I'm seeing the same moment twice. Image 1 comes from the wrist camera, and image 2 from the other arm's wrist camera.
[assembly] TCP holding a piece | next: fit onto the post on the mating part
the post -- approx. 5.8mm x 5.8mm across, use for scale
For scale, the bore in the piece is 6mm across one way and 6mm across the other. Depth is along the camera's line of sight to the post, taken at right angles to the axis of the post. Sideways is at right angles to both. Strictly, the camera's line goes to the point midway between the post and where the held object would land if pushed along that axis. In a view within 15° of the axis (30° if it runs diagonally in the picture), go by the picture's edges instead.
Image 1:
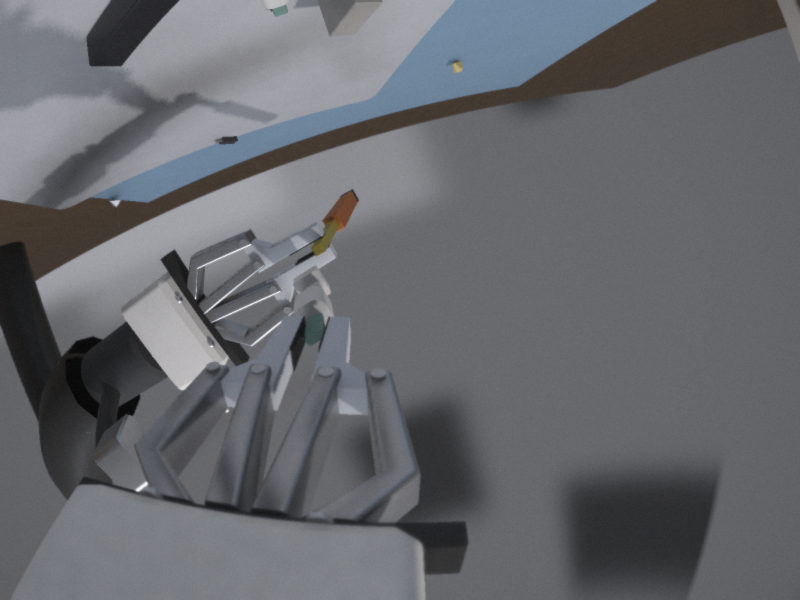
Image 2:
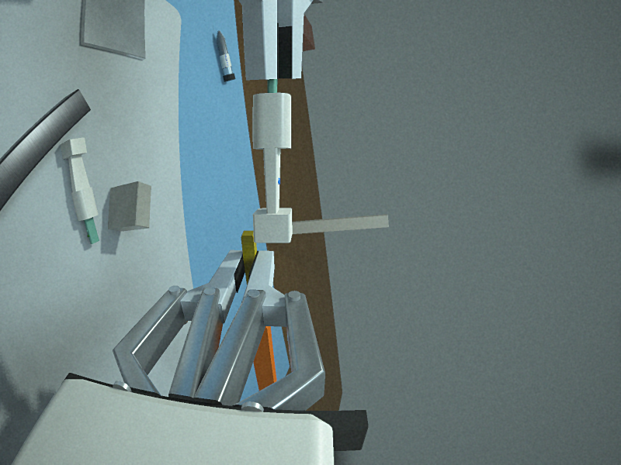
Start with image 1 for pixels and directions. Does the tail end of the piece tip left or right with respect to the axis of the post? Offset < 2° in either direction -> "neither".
right
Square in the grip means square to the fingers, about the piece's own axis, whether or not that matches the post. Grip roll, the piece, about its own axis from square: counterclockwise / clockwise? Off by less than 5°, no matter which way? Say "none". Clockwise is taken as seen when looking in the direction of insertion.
counterclockwise
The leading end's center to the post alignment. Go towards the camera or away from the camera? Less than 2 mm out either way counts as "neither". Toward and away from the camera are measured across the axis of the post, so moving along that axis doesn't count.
towards
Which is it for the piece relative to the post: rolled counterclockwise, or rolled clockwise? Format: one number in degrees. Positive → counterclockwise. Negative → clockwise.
+1
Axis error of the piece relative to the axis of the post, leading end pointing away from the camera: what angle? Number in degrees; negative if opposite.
+13
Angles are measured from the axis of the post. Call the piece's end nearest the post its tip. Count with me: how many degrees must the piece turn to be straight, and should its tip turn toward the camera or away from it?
13 degrees, toward the camera.
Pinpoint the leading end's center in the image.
(311, 283)
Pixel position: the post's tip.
(317, 250)
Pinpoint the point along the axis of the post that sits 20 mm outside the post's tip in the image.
(310, 262)
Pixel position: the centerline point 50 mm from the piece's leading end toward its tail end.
(313, 312)
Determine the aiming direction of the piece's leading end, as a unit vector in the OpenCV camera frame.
[-0.23, -0.29, 0.93]
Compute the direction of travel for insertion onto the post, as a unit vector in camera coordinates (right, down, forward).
[-0.01, -0.42, 0.91]
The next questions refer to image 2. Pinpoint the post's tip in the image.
(248, 233)
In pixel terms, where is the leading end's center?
(273, 238)
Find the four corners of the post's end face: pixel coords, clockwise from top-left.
(244, 230), (253, 230), (252, 235), (242, 235)
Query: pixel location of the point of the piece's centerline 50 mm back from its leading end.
(272, 117)
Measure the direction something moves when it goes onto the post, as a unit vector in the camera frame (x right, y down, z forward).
[-0.01, 0.88, 0.48]
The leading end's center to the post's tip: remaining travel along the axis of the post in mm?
4.1 mm
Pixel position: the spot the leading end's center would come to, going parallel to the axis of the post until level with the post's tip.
(274, 246)
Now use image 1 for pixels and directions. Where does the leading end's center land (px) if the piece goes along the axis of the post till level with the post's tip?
(312, 280)
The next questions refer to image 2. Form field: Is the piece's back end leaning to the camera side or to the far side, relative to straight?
The back end leans 15° to the far side.
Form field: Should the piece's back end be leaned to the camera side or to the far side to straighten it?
The back end should be leaned 15° to the camera side.
